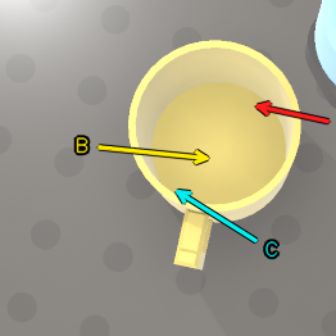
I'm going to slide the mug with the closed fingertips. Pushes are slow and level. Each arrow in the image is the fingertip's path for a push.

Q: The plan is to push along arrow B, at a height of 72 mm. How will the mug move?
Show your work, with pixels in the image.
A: The push goes from (99, 147) to (206, 158).
In the image, it goes mostly right.
The center of mass is at (215, 151). Projected to the push's height, it's at (213, 142).
The push's line passes below the center of mass.
Pushing right, below the center of mass, turns it counterclockwise.
Answer: It slides, and turns counterclockwise by about 20° (seen from above).
